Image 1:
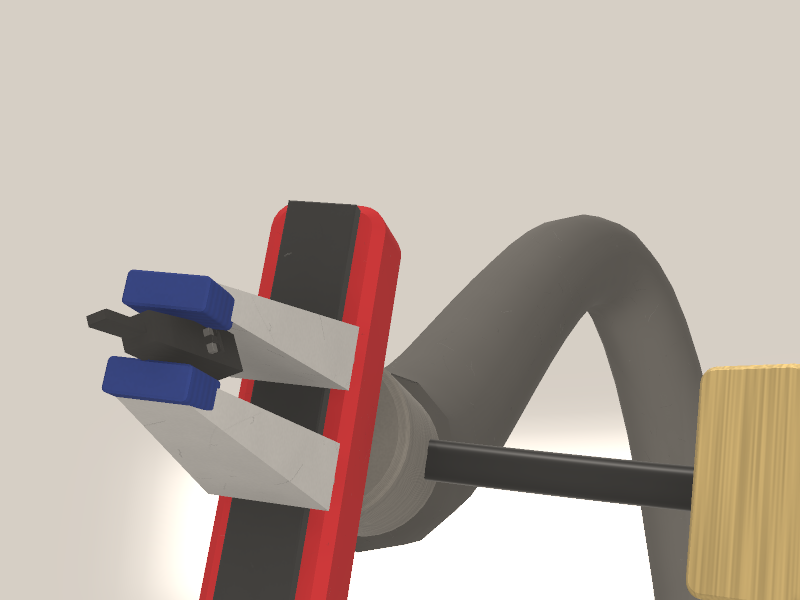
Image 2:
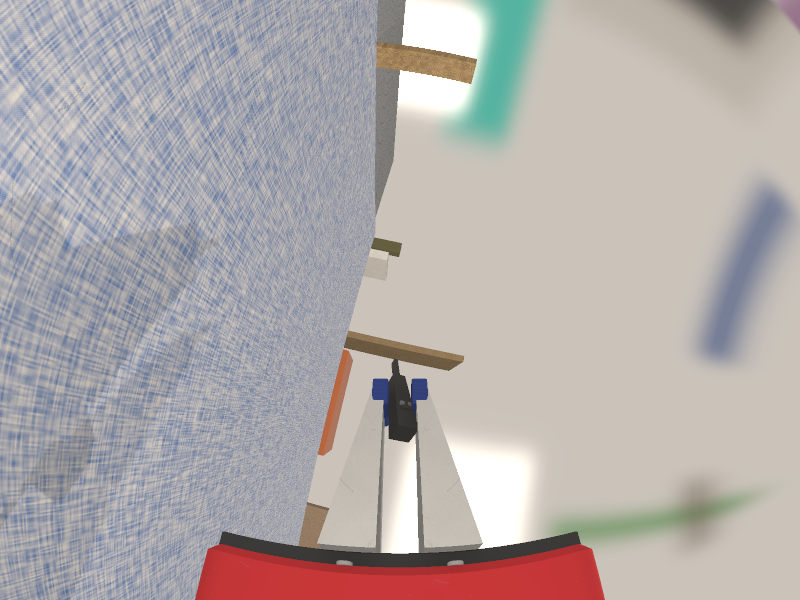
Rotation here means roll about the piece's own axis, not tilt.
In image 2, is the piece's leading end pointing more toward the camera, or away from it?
Away
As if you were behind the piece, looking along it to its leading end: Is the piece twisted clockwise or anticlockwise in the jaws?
Clockwise
